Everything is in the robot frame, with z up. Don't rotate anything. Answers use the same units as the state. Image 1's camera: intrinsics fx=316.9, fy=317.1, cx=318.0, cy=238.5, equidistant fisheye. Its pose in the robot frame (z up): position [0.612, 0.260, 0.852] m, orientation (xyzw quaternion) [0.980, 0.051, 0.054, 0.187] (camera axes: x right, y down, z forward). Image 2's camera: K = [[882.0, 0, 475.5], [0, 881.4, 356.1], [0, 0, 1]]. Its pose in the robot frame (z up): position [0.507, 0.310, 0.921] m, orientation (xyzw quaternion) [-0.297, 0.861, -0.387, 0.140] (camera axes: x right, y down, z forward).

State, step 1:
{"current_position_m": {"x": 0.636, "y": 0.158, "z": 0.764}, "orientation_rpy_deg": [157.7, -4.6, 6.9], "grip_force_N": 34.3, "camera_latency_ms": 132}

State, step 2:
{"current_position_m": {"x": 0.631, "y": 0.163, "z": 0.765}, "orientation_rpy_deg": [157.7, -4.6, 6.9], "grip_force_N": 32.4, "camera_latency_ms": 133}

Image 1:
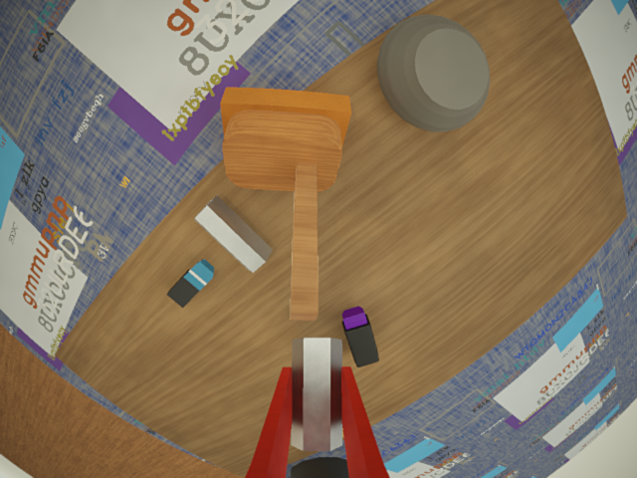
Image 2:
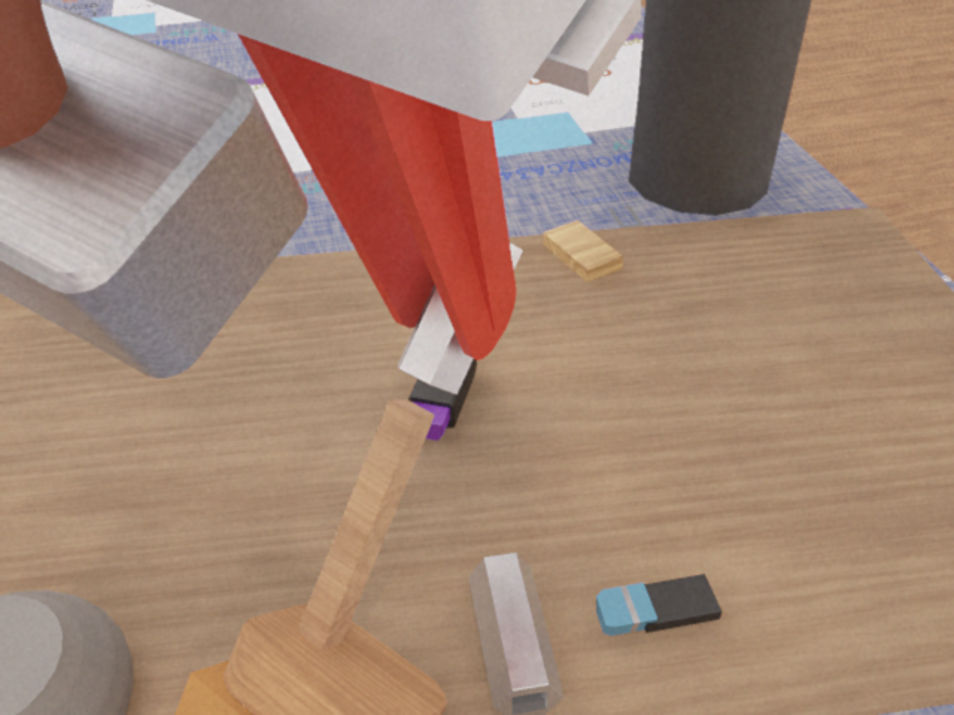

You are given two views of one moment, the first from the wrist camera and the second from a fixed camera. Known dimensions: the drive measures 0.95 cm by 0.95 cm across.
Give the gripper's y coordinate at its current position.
0.163 m
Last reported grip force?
32.4 N
